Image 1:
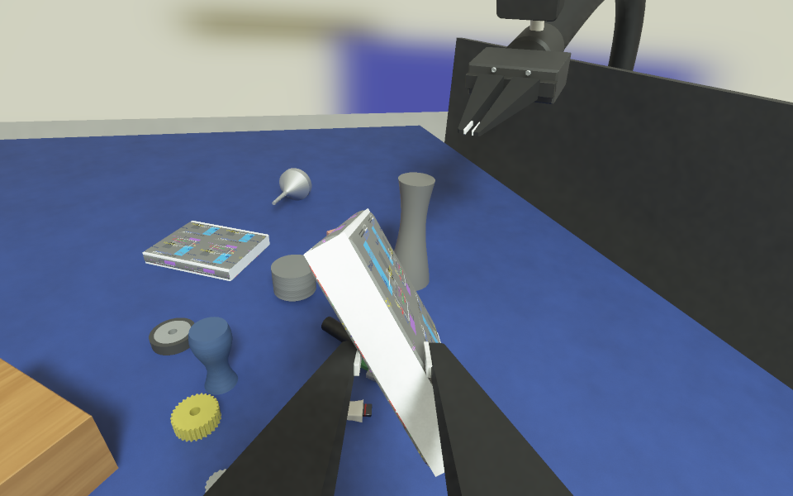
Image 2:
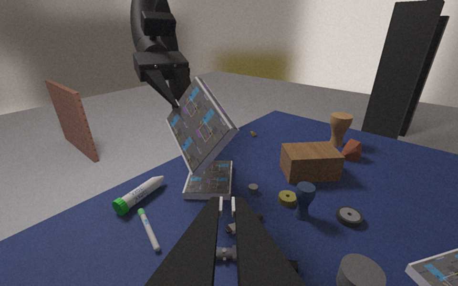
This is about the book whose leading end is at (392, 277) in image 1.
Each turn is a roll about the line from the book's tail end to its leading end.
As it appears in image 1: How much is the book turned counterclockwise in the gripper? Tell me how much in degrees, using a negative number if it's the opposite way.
30
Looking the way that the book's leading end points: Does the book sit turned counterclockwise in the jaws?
yes
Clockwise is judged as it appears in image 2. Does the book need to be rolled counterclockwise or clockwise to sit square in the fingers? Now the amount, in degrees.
counterclockwise, 30°
